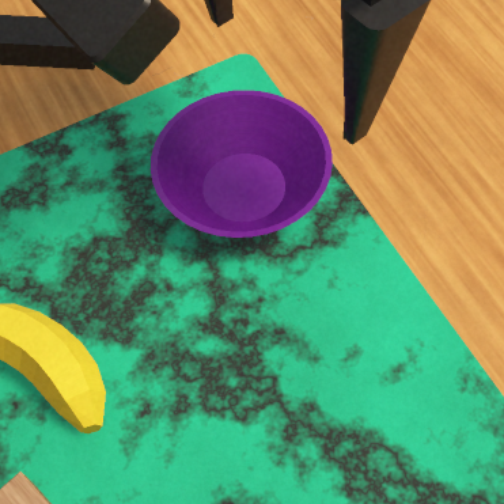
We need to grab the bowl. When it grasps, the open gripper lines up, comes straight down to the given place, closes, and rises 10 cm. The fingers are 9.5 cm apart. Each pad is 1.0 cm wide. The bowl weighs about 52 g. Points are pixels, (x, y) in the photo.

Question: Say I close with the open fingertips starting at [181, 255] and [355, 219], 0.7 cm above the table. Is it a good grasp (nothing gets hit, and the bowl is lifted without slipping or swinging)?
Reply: No
